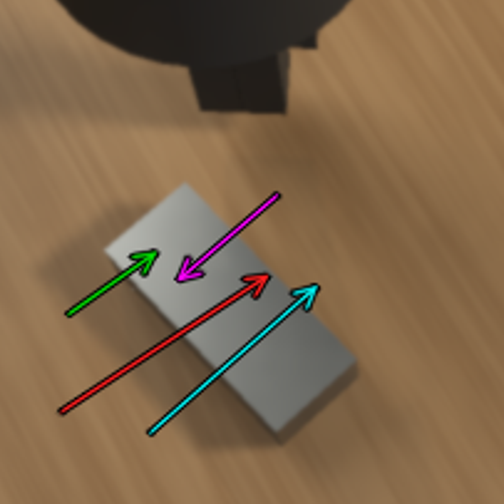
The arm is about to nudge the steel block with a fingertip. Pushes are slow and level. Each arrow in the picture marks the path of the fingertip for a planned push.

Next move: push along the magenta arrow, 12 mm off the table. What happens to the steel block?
It slides, and turns counterclockwise by about 45° (seen from above).
